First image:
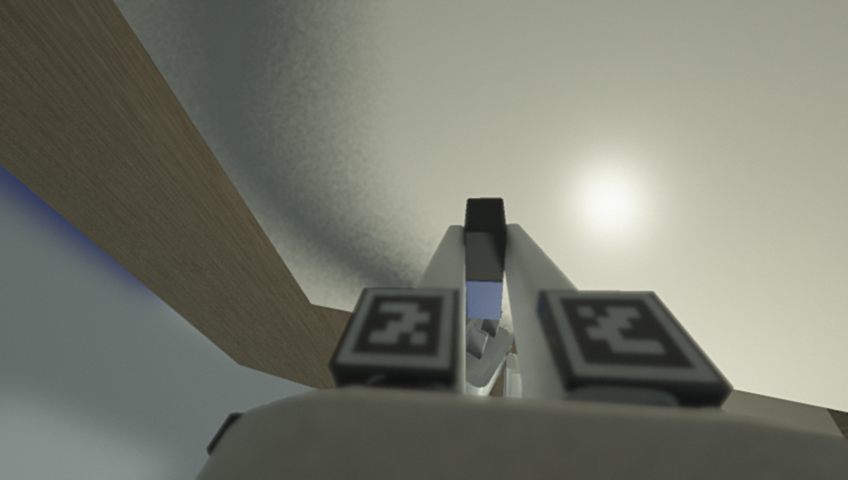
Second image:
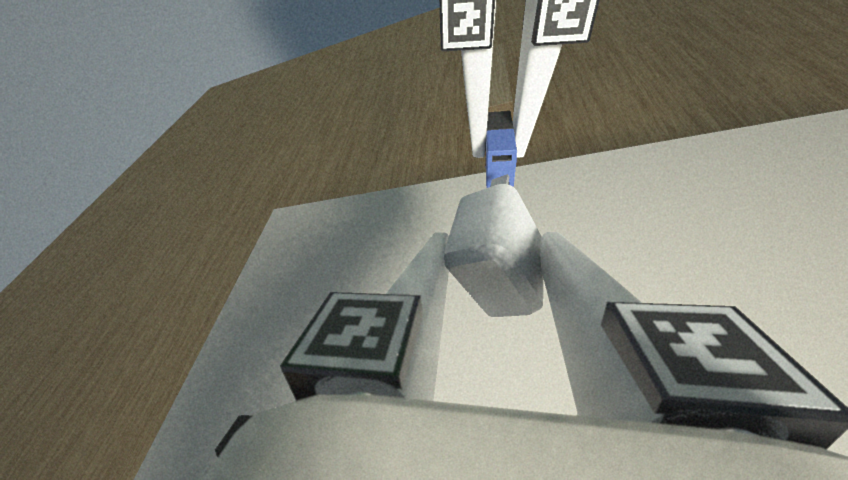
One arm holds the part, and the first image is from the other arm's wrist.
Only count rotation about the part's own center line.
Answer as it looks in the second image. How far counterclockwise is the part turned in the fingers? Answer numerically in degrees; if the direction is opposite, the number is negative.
+28
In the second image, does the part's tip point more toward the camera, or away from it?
Away
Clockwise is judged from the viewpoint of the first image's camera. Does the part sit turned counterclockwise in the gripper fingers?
No
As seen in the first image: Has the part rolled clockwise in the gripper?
Yes
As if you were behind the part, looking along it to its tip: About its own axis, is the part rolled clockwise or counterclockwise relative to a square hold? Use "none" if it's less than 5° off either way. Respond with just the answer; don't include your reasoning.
Counterclockwise
